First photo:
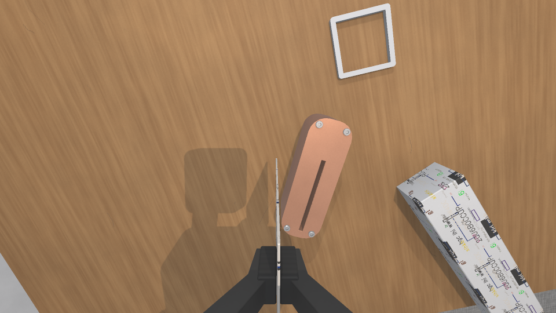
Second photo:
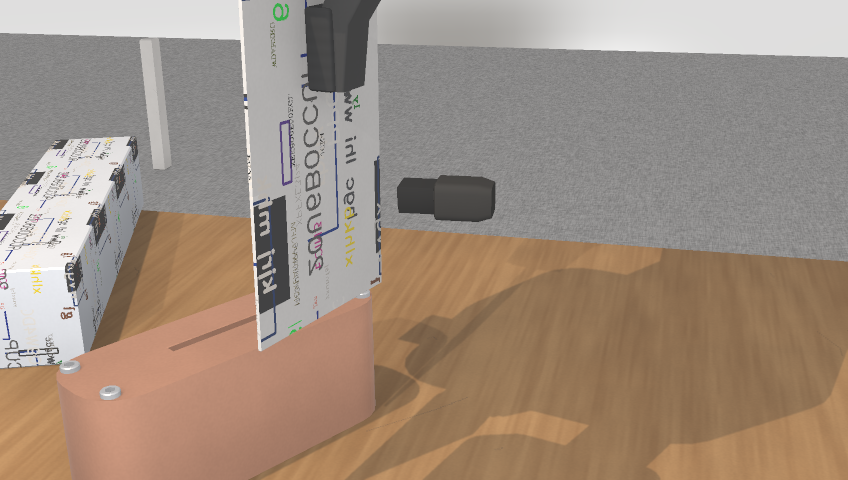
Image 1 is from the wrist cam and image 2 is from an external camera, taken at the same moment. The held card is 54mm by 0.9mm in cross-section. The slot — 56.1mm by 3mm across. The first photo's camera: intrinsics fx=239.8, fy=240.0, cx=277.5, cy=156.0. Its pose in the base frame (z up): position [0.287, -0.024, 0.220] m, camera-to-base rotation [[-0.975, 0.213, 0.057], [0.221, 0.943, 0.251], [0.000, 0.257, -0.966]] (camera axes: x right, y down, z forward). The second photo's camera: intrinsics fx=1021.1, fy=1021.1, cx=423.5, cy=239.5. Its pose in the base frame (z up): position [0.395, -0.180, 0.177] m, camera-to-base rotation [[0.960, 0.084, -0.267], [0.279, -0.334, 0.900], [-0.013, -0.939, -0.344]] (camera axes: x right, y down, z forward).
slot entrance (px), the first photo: (311, 197)
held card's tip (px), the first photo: (276, 195)
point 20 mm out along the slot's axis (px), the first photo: (316, 210)
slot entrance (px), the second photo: (259, 315)
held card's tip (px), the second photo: (325, 314)
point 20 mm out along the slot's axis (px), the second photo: (254, 246)
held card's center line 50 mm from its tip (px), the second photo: (318, 120)
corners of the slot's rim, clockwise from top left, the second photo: (167, 347), (333, 284), (339, 287), (173, 350)
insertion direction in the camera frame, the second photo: [0.01, 0.94, 0.34]
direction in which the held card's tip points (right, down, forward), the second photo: [0.00, 0.95, 0.30]
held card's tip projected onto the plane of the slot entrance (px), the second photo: (326, 340)
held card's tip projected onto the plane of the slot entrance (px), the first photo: (276, 191)
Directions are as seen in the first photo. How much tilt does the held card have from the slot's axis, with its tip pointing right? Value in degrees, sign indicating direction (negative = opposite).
0
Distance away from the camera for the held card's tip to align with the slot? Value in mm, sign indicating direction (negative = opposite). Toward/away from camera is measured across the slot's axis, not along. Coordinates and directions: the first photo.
8.4
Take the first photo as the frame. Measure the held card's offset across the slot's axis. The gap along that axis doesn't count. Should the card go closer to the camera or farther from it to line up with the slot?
Farther
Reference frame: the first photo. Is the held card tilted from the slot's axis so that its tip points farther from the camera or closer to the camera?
closer
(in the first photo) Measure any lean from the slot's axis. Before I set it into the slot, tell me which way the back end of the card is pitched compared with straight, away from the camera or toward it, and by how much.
Away from the camera by 3°
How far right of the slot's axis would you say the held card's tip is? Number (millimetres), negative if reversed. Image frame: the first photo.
-24.1
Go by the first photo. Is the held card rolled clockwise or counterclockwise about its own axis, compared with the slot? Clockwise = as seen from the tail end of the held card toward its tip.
counterclockwise
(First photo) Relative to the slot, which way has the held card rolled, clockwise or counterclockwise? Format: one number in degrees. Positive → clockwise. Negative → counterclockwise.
-15
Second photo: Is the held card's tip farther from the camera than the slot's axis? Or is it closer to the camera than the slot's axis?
closer
